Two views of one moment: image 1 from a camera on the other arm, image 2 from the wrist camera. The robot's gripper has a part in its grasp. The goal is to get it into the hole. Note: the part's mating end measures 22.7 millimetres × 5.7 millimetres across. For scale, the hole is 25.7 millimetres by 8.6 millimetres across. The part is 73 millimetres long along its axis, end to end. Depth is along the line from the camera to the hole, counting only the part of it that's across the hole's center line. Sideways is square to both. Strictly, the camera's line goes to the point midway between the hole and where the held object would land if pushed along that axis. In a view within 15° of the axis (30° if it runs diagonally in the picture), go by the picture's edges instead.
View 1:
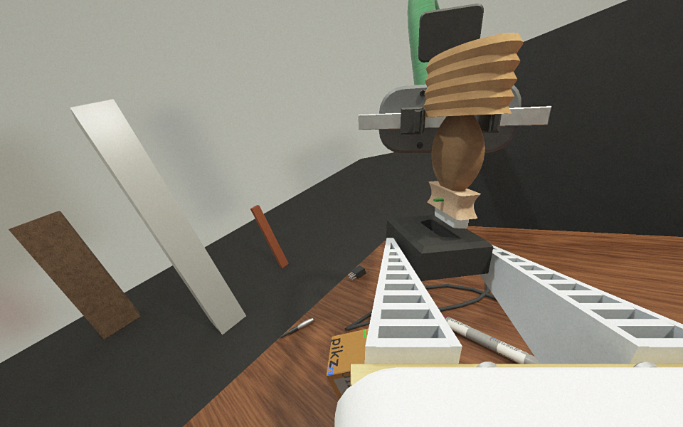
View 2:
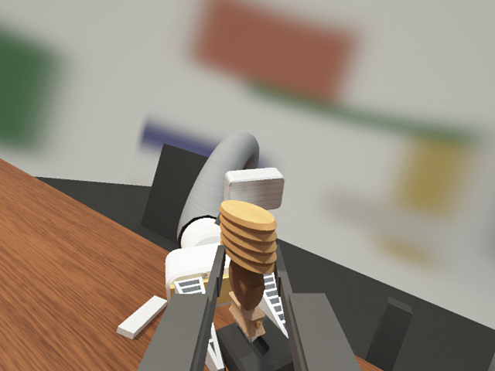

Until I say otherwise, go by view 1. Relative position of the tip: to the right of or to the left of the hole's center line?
right
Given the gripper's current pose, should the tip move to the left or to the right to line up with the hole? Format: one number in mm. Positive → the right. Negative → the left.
-5
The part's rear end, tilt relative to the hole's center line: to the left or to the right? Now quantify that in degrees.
left, 1°
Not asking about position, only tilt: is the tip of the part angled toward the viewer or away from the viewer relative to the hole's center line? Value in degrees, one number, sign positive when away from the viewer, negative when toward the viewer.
+1
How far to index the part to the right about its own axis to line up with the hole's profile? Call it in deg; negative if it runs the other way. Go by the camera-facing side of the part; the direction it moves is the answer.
+1
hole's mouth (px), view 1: [436, 228]
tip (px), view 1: [448, 220]
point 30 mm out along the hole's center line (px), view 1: [443, 169]
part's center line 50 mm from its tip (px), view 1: [459, 112]
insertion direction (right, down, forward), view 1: [0.01, 0.95, 0.32]
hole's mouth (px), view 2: [254, 338]
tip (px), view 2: [246, 329]
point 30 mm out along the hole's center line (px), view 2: [253, 293]
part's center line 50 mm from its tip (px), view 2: [245, 249]
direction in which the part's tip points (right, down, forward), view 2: [0.01, 0.98, 0.19]
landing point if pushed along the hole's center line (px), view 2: [246, 336]
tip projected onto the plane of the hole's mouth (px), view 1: [447, 230]
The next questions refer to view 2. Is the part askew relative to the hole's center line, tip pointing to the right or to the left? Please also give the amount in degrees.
left, 1°
